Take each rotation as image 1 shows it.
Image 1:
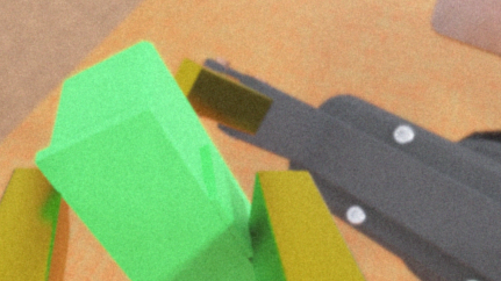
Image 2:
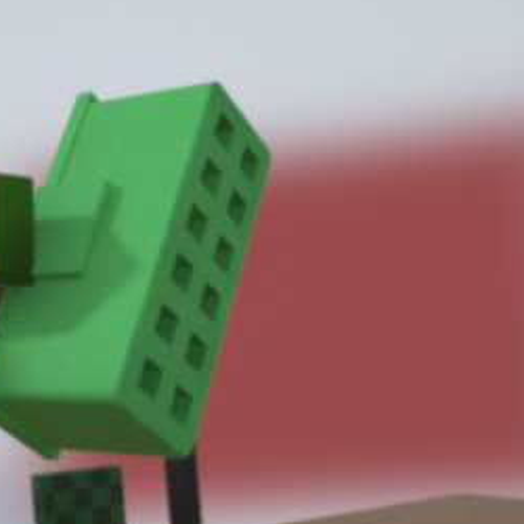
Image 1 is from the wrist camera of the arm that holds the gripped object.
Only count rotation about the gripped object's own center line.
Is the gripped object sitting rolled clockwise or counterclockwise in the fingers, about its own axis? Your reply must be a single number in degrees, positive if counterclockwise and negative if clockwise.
+30
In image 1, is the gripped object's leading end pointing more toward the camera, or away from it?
Away
